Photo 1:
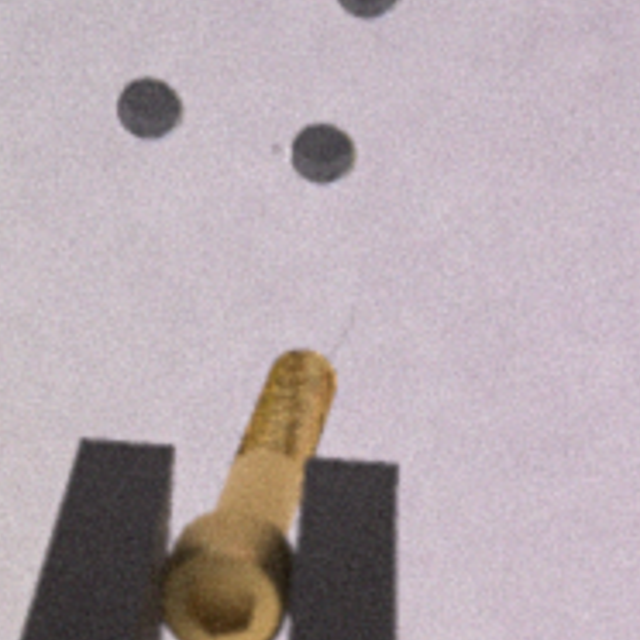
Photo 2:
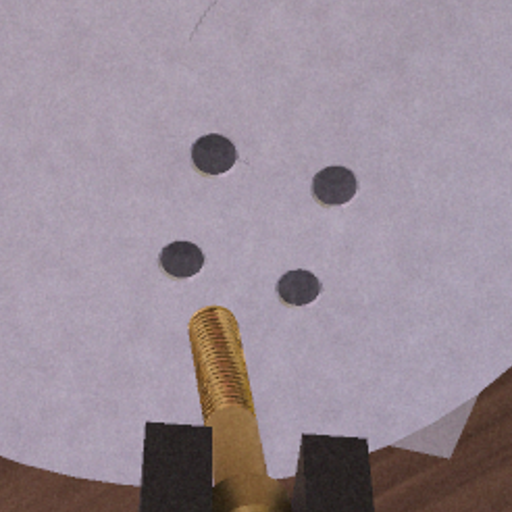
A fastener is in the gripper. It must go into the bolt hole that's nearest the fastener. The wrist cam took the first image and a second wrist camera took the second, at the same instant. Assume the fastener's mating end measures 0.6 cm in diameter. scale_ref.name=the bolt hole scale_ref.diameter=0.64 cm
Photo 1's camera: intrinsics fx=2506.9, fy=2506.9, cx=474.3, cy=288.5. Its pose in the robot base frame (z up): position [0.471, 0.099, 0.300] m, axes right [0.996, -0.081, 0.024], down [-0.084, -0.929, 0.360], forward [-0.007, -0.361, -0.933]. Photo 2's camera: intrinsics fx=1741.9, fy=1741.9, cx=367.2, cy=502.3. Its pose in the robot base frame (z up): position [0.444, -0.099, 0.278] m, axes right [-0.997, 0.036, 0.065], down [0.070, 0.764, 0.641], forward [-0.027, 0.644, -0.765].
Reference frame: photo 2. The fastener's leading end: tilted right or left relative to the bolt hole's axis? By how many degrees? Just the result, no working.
6° left
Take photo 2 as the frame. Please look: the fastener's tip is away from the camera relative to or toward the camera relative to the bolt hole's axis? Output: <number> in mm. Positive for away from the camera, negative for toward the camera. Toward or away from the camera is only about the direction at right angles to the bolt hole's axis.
-4.0
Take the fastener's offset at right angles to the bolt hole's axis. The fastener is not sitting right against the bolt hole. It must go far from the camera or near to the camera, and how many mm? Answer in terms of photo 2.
Far from the camera, by 4.0 mm.
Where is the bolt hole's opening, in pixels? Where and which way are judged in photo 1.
(321, 155)
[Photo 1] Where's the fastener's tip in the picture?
(303, 379)
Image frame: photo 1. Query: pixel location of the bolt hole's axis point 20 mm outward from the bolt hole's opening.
(314, 221)
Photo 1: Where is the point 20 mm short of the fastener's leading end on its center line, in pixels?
(265, 482)
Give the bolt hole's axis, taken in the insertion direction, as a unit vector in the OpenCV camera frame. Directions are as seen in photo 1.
[-0.02, -0.36, 0.93]
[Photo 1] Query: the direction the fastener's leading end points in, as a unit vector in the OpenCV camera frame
[0.08, -0.36, 0.93]
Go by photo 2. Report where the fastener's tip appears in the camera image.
(212, 325)
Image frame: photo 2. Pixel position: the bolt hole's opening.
(214, 156)
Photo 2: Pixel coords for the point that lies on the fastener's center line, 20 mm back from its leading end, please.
(231, 426)
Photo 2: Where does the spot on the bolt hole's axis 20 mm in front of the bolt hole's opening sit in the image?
(213, 230)
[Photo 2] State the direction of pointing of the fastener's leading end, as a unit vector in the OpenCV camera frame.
[-0.17, -0.63, 0.75]
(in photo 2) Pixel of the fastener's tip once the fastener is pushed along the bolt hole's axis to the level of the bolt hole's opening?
(213, 130)
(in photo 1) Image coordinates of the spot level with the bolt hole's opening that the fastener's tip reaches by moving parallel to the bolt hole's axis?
(322, 193)
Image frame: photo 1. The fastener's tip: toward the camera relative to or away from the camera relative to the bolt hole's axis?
away
